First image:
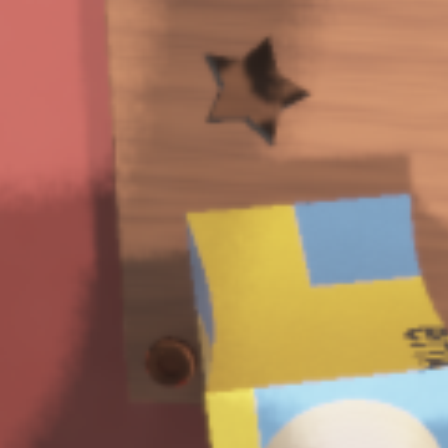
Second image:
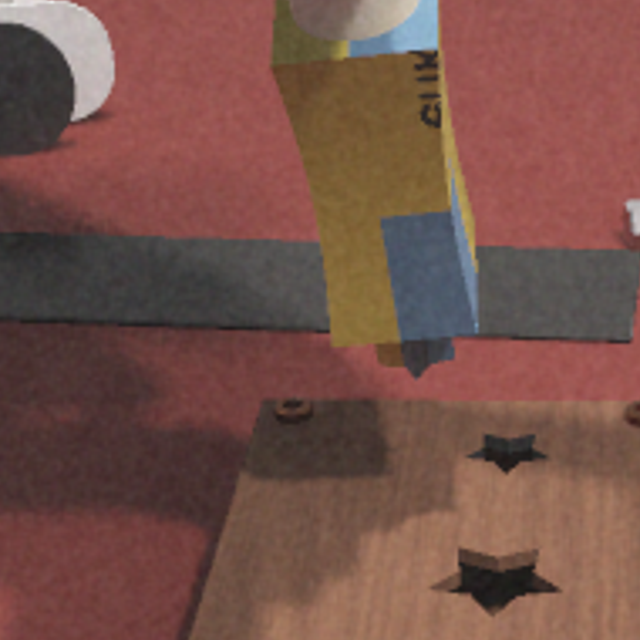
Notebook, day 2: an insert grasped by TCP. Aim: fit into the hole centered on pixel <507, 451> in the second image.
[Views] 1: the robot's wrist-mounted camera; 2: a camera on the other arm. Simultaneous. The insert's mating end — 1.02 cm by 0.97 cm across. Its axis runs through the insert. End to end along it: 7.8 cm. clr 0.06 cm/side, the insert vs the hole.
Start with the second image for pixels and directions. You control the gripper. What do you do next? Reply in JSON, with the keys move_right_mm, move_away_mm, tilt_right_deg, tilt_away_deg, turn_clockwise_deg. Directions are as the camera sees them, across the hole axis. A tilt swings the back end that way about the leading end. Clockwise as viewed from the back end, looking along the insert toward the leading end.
{"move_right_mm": 12.0, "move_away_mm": 7.6, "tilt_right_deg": 5, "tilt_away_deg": 16, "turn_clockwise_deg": 3}
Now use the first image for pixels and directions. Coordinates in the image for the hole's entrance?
[252, 91]
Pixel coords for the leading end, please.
[296, 246]
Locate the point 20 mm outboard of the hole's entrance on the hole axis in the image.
[207, 136]
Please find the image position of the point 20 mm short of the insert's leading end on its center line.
[314, 323]
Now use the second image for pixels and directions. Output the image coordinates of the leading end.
[417, 354]
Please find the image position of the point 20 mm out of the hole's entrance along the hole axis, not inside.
[506, 320]
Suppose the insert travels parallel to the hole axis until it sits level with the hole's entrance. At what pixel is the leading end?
[422, 480]
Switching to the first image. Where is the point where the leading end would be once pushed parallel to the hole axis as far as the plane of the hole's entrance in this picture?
[332, 196]
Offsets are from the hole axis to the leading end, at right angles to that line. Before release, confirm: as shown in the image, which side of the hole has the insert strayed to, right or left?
Right
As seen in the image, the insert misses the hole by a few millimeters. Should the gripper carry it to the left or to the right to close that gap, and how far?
To the left, 8 mm
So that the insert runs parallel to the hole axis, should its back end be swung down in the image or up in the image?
up
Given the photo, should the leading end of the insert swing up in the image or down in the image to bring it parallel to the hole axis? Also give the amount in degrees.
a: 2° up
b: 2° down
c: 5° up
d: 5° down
d
